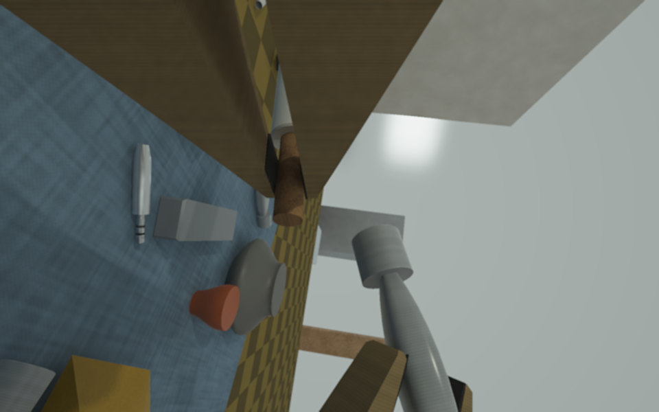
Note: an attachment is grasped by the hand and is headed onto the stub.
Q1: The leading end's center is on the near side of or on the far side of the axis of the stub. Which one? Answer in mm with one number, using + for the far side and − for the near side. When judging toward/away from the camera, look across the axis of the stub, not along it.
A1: 6.8
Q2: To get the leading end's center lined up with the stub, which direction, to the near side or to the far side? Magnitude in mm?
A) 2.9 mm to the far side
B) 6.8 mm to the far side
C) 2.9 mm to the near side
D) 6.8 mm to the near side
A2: D
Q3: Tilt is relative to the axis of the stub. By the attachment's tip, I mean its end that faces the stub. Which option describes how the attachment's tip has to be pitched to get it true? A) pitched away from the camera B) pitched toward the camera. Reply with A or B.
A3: B
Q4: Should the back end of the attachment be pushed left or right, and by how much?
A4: Left, 10.8°
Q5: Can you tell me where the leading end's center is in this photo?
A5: (374, 236)
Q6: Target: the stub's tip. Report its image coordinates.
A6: (287, 220)
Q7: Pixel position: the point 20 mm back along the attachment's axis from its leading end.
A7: (395, 303)
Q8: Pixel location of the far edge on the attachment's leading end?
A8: (372, 247)
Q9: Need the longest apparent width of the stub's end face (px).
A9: 30 px
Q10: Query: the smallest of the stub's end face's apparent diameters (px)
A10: 13 px
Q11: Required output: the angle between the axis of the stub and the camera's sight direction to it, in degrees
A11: 64.1°
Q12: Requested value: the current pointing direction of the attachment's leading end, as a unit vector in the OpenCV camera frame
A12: [-0.19, -0.81, 0.55]
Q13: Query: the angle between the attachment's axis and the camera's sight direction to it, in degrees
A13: 64.1°
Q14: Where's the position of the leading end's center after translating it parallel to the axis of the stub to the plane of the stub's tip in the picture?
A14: (374, 229)
